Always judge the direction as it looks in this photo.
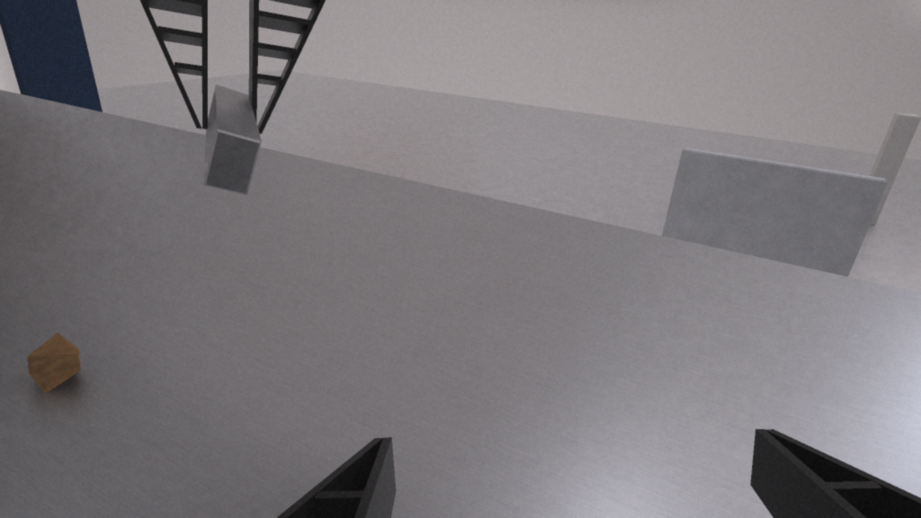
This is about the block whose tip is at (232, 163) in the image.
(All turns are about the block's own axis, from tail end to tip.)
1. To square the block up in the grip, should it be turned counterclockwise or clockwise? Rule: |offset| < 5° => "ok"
counterclockwise
